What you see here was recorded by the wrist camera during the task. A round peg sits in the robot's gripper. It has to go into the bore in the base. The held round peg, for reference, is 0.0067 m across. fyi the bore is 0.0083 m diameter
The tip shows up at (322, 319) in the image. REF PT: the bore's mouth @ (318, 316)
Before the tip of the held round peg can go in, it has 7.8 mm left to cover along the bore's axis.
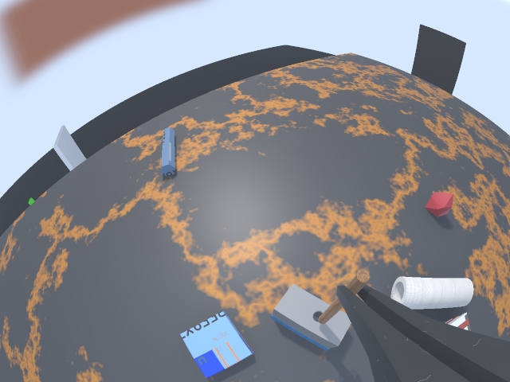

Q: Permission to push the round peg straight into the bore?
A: Not yet. Tilt the round peg's tail end 5° down in the image, pivoting on its tip. Shift the round peg 4.4 mm up in the image. Then guide it straight in.
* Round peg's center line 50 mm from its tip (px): (349, 292)
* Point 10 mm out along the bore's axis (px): (322, 313)
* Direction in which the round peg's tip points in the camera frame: [0.00, 0.77, 0.64]
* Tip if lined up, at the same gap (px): (321, 314)
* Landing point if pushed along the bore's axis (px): (319, 321)
